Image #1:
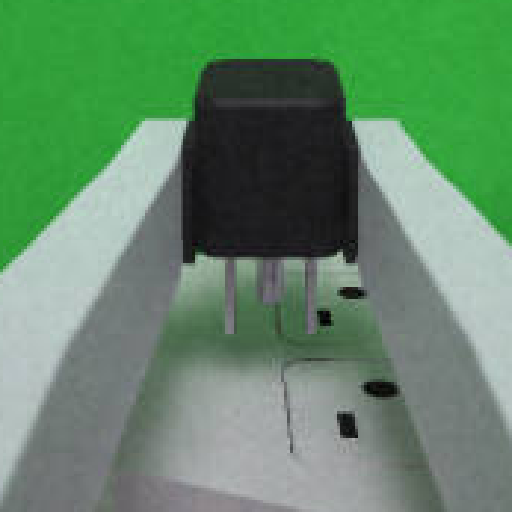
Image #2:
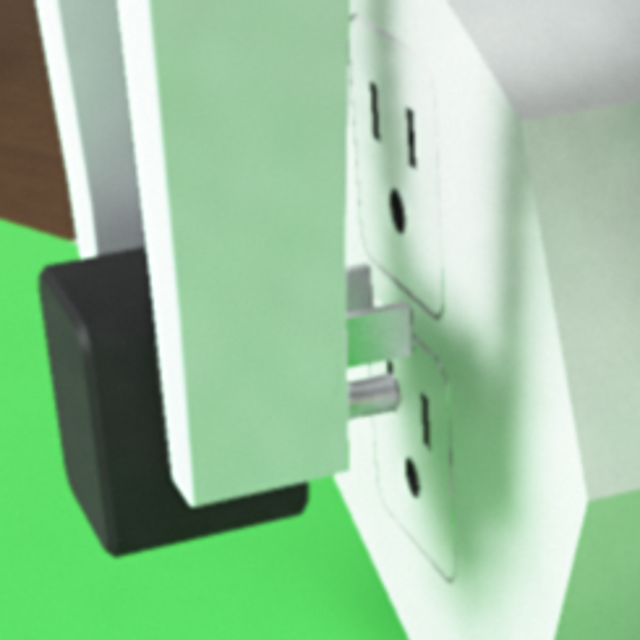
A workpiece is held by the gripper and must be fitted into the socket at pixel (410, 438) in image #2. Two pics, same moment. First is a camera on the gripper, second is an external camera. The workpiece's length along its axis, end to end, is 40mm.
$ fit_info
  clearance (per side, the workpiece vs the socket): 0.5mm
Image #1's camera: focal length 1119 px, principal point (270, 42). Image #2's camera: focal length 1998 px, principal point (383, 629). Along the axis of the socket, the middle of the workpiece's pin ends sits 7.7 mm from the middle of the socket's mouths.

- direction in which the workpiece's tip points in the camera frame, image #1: [0.00, 0.98, 0.18]
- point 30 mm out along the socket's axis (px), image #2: (195, 484)
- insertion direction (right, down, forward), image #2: [0.93, -0.23, 0.28]
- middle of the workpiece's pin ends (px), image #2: (393, 347)
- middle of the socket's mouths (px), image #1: (356, 305)
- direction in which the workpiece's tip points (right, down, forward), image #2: [0.93, -0.23, 0.29]
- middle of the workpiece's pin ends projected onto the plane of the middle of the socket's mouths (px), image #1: (269, 358)
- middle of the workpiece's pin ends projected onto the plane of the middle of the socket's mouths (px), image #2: (451, 335)
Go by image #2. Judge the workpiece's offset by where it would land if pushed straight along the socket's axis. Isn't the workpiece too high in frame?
Yes
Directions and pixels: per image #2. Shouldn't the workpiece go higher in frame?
No
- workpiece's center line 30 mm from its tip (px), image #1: (270, 137)
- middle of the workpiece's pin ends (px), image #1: (270, 314)
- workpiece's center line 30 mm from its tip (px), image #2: (154, 396)
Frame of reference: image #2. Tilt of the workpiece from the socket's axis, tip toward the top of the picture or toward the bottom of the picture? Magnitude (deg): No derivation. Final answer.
0 degrees
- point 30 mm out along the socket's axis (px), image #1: (361, 148)
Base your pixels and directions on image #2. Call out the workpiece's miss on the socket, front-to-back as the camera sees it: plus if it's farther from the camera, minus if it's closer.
-24.4 mm
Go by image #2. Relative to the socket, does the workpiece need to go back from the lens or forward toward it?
Back from the lens, 24.4 mm.
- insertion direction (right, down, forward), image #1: [-0.02, 0.98, 0.18]
